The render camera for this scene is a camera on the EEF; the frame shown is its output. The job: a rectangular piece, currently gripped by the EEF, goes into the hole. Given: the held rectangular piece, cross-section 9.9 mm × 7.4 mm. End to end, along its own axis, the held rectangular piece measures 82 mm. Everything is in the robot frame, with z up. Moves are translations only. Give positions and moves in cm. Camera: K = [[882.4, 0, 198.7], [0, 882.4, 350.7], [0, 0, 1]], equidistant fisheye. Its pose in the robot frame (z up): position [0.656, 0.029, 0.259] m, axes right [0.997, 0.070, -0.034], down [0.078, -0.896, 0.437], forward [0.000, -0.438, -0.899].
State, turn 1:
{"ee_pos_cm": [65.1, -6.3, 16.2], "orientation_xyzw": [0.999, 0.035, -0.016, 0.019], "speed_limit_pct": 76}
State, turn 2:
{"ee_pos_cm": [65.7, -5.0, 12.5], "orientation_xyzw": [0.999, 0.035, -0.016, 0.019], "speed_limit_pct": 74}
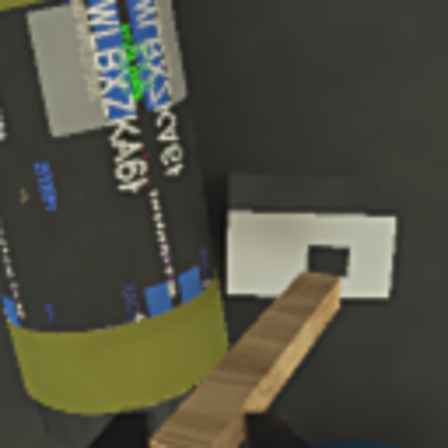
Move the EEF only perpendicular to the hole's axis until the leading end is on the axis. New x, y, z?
[66.1, -5.1, 12.5]

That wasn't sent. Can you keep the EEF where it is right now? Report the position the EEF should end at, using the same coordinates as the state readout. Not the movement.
[65.7, -5.0, 12.5]

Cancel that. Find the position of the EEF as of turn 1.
[65.1, -6.3, 16.2]
